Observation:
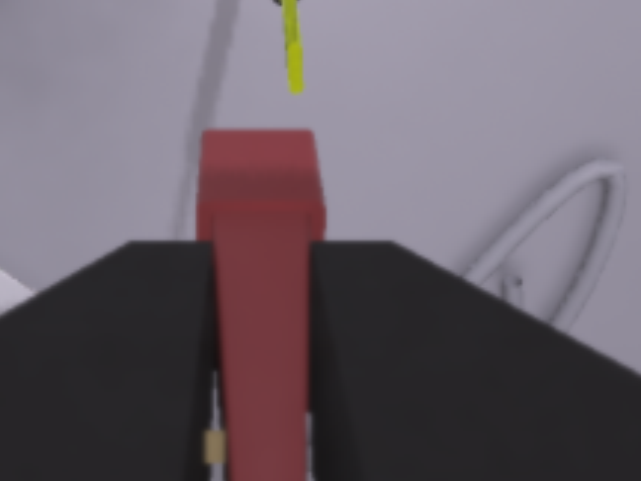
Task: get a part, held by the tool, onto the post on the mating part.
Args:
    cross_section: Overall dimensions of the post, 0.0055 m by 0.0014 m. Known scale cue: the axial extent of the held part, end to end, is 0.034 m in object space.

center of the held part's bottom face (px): x=257, y=202
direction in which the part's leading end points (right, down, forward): [-0.01, -0.34, 0.94]
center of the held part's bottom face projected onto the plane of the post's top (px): x=255, y=69
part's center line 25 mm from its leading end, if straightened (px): x=262, y=438
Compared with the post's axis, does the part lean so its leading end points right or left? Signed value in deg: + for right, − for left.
0
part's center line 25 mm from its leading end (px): x=264, y=420
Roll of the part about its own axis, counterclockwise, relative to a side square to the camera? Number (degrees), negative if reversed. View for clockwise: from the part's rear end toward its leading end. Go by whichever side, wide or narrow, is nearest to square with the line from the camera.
-2
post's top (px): x=295, y=69
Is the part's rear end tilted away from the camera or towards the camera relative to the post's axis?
towards
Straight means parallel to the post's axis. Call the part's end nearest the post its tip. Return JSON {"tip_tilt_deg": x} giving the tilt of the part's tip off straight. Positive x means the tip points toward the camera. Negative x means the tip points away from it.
{"tip_tilt_deg": -3}
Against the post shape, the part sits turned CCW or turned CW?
CW
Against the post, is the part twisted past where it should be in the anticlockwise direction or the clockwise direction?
clockwise
